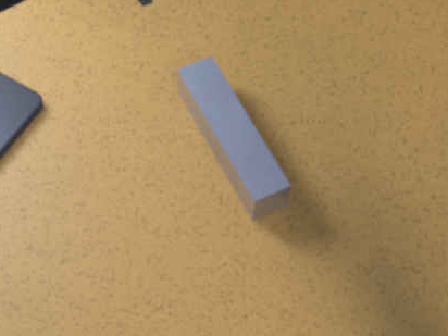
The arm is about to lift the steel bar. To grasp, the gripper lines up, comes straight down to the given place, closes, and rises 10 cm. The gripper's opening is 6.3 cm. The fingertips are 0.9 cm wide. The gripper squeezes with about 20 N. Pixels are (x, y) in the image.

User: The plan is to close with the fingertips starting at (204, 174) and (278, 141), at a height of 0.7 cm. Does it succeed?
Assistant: Yes
